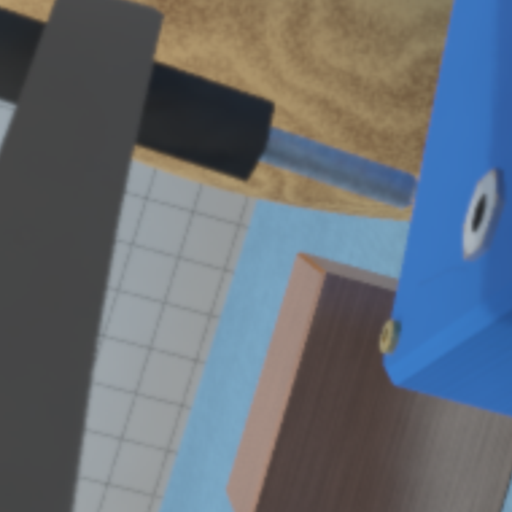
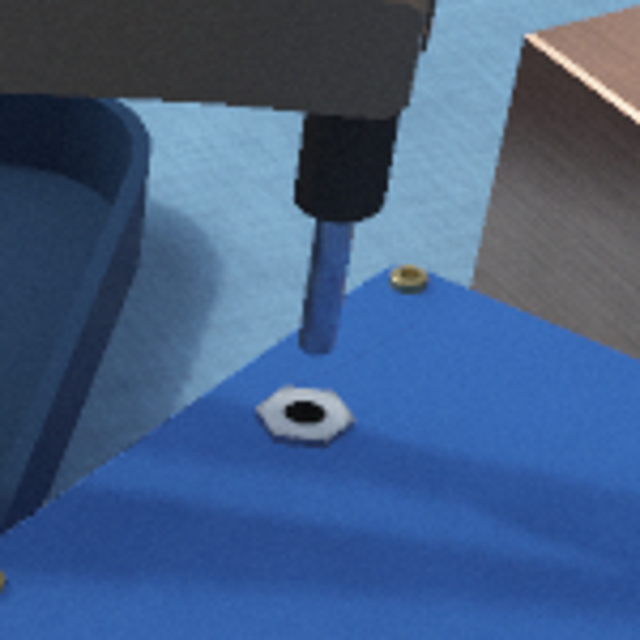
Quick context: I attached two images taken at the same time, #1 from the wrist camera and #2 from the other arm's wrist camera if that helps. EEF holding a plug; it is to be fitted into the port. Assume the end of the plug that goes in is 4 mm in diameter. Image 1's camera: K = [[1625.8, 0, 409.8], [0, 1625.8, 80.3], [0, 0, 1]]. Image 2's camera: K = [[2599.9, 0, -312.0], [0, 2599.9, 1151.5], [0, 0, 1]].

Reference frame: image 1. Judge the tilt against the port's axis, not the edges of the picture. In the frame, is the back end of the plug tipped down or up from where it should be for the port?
up
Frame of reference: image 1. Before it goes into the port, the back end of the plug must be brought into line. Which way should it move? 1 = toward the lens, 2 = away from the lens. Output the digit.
2
